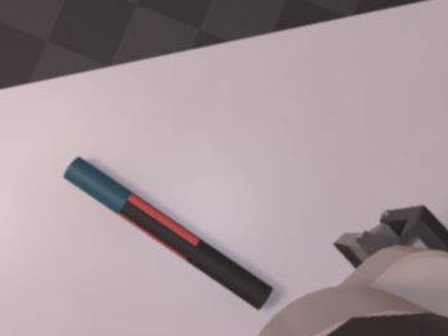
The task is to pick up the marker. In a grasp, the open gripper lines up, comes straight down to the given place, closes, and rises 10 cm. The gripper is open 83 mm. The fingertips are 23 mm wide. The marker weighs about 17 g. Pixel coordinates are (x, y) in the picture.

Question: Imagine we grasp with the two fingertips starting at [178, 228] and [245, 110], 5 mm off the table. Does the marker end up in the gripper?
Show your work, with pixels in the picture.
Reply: Way in: a finger hits the marker at [156, 226].
Answer: No.
